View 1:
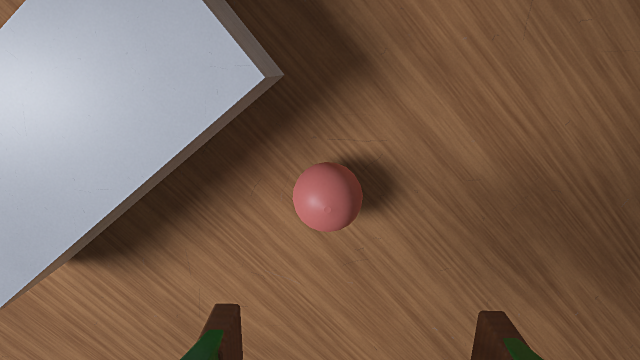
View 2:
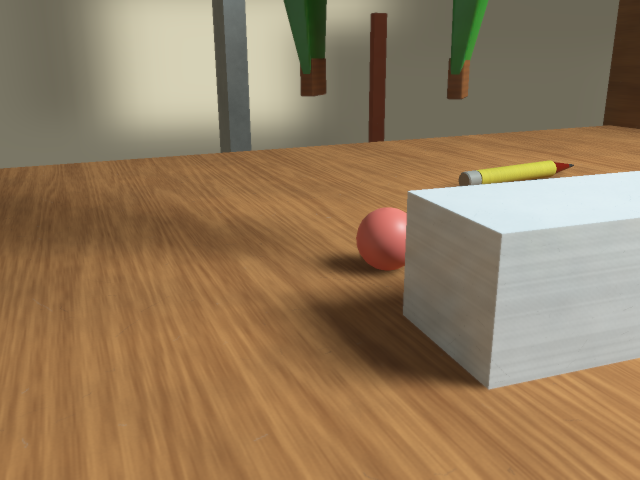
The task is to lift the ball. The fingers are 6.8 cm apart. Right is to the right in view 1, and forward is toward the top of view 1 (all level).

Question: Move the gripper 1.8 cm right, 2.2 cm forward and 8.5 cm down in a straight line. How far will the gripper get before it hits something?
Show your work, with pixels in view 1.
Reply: Path of the gripper's tip: (357, 335) to (382, 180)
Height above the table: 8.6 cm to 0.1 cm
After 6.4 cm, a finger hits the ball at (300, 205).
Answer: About 6.4 cm
